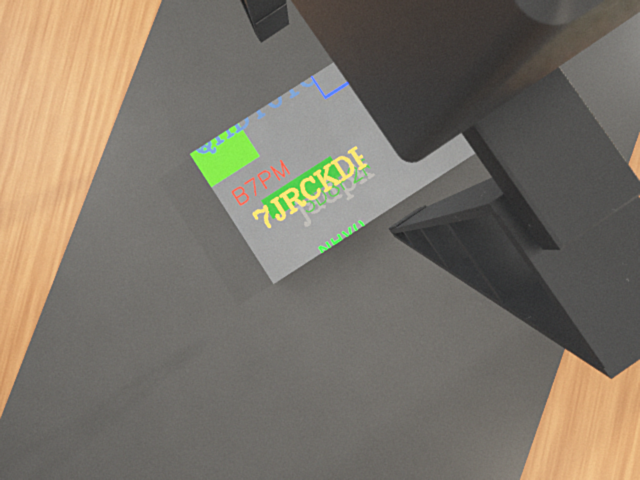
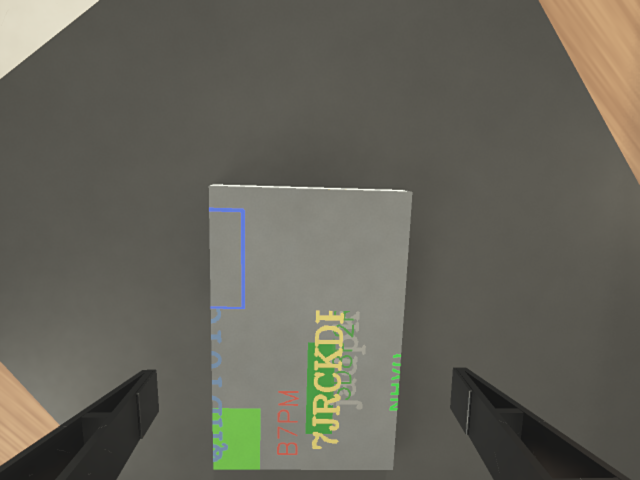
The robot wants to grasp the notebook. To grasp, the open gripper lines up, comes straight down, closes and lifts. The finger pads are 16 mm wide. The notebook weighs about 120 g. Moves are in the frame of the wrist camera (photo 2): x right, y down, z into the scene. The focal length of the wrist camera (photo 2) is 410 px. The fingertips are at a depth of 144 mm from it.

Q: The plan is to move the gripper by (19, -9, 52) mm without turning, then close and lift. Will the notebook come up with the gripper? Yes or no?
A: No

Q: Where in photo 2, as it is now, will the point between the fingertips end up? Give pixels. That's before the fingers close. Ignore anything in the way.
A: (349, 330)

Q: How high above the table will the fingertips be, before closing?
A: 6 mm
